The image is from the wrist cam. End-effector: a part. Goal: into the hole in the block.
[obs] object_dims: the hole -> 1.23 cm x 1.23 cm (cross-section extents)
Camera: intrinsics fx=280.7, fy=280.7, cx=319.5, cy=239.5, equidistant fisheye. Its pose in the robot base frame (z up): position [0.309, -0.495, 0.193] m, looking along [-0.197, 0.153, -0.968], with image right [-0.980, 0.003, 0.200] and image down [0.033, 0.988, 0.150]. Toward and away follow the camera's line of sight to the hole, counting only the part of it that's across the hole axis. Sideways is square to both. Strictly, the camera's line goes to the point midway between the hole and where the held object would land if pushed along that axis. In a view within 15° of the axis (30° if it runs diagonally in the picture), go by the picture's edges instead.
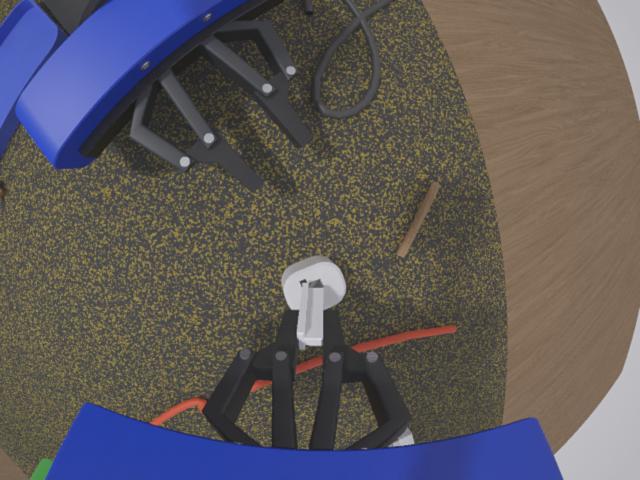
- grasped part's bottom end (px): (313, 290)
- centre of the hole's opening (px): (312, 286)
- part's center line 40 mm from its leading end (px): (309, 342)
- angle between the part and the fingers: 0.0°
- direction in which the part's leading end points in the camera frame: [0.02, -0.44, 0.90]
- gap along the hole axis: 5.7 mm
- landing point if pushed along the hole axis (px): (311, 287)
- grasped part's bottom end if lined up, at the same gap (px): (314, 289)

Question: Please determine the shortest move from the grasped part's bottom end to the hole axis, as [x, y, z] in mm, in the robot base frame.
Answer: [-0.7, -0.6, 0.0]

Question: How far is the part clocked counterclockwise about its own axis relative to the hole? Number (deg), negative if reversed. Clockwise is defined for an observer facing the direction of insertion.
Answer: -18.4

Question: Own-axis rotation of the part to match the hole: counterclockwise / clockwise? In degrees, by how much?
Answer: counterclockwise, 18.4°

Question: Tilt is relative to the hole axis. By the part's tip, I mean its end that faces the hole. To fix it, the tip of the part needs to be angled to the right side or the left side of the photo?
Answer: It needs to be angled to the left side.

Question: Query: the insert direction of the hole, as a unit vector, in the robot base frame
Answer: [0.00, 0.00, -1.00]

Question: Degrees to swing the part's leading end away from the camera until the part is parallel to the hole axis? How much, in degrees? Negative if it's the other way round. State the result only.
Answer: 10.5

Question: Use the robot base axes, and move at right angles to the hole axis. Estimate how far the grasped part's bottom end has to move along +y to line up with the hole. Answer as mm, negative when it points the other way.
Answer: -0.6

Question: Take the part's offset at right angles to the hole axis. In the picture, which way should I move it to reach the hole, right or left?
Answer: right
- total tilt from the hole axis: 21.5°
